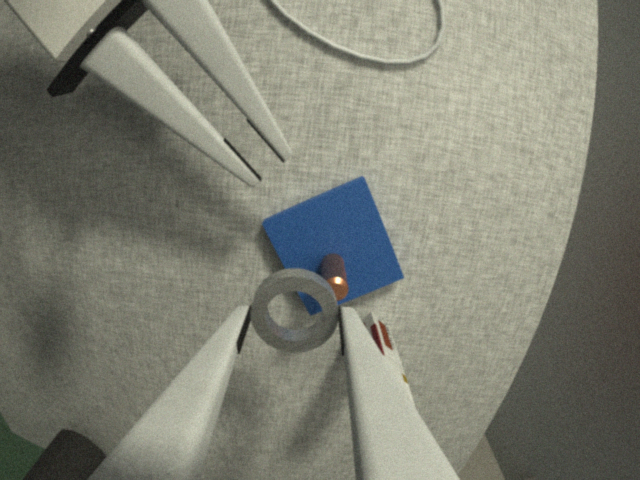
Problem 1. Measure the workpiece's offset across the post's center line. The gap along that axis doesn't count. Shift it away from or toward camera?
Away

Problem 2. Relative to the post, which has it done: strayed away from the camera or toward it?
toward

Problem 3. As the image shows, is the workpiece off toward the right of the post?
No

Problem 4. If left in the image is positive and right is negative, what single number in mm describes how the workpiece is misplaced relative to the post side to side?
+19 mm
